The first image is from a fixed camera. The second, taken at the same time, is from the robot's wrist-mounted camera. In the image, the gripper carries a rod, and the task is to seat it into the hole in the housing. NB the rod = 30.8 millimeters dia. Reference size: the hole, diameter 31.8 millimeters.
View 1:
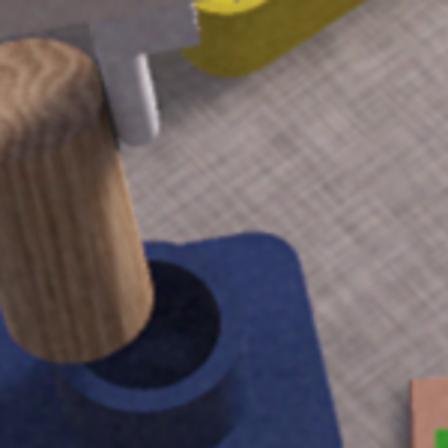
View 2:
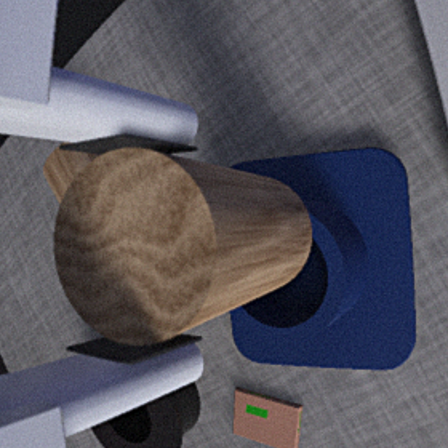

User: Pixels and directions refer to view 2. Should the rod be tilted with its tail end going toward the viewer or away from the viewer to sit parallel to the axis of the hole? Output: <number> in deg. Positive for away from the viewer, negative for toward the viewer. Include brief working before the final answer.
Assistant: If it were straight, the rod would be seen about 28° from end-on
It's seen about 19° from end-on
Its tail end leans 28 - 19 = 9° toward the viewer, so its tip points away from the viewer
=> +9
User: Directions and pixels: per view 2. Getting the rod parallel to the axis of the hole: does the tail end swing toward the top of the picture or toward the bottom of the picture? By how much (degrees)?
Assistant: 1° down
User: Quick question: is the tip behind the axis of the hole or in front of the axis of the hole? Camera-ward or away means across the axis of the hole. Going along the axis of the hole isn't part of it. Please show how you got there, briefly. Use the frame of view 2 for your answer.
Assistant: View 2: tip at (255, 234), hole at (276, 275)
View 1: tip at (78, 303), hole at (145, 324)
Let g be the gap along the axis, d the offset away from view 2's camera, and s the offset downward in view 2
s ≈ -12.6 mm
In view 2 it looks 1.2 mm out along the axis: 0.46 g + 0.89 d + 0.08 s = 1.2
In view 1 it looks 6.2 mm out along the axis: 0.52 g - 0.82 d + 0.24 s = 6.2
Solving: g = 11.9 mm, d = -3.7 mm
=> in front
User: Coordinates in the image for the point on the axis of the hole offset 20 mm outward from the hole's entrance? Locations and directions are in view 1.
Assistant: (138, 273)
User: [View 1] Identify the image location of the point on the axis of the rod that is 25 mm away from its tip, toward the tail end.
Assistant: (56, 224)
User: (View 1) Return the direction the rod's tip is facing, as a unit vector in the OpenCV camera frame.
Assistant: [0.12, 0.55, 0.83]
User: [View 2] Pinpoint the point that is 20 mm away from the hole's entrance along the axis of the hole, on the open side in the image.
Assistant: (243, 288)
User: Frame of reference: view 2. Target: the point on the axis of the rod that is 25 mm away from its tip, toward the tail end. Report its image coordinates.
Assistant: (217, 238)
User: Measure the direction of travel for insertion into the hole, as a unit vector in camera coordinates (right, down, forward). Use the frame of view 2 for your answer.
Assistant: [0.40, -0.10, 0.91]
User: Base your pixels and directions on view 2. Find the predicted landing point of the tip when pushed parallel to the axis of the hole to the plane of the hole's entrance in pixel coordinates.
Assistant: (274, 230)
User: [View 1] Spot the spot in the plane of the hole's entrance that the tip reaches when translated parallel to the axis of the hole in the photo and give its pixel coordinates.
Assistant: (83, 333)
